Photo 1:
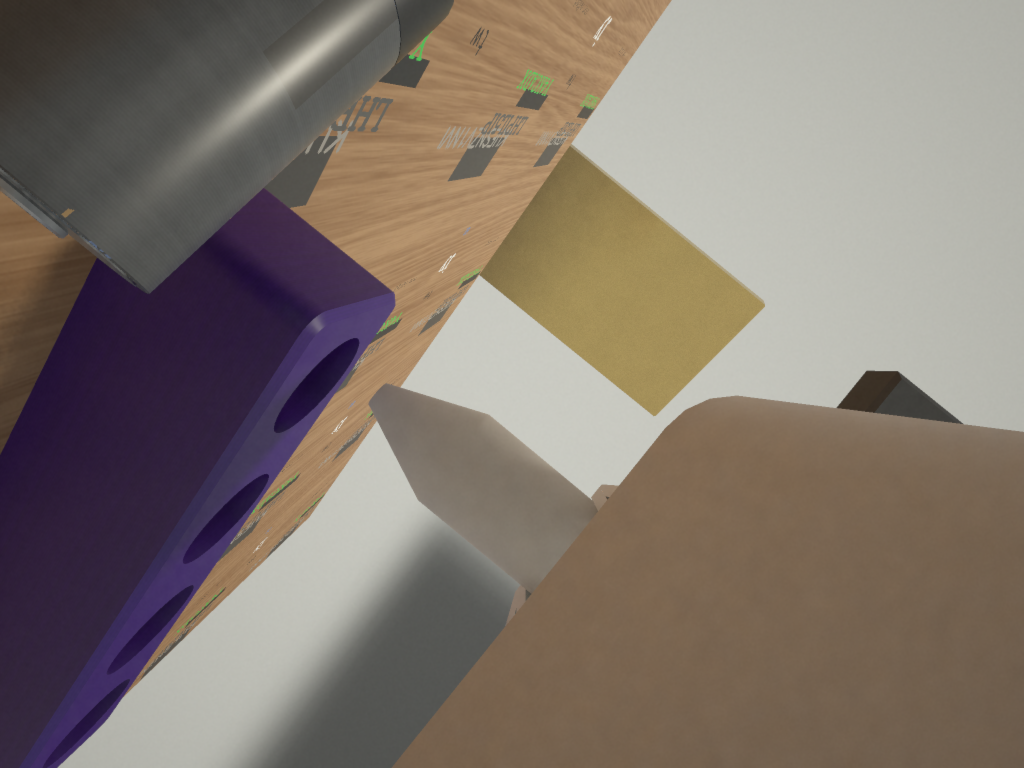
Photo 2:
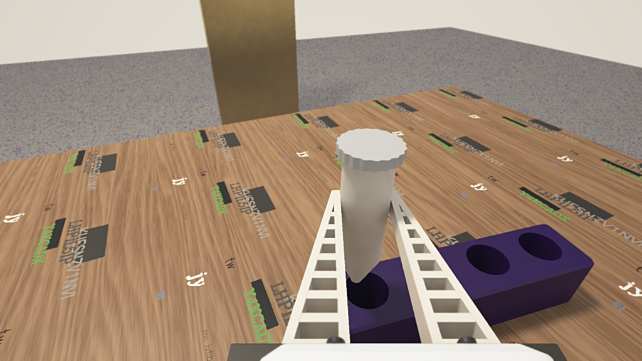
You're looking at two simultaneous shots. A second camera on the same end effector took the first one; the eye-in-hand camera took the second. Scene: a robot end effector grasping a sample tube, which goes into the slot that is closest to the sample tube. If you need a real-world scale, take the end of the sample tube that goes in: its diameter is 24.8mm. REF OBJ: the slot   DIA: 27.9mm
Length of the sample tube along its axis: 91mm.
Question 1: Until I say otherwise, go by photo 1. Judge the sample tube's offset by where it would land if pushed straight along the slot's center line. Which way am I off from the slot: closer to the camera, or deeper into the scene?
Closer to the camera.

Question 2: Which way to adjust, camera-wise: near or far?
Far.

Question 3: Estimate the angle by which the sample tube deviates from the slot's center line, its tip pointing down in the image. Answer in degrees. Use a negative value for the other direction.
-1

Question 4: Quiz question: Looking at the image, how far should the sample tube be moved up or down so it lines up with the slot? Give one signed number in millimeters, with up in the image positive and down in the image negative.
-7 mm

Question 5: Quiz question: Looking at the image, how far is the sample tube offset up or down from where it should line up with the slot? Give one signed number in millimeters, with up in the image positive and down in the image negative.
+7 mm

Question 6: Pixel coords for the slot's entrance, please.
(318, 385)

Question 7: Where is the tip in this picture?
(377, 393)

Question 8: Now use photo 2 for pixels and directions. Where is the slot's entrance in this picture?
(366, 289)

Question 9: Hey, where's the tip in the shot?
(356, 278)

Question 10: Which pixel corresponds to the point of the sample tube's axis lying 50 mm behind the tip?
(363, 214)

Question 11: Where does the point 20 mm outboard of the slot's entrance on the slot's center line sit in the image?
(369, 267)

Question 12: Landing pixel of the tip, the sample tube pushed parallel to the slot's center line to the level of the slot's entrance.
(354, 291)

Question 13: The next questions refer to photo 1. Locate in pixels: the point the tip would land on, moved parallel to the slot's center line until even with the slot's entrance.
(336, 360)

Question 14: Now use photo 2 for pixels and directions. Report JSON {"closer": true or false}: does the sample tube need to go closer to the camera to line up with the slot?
{"closer": false}

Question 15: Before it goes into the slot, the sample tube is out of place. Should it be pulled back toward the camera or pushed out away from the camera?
Pushed out
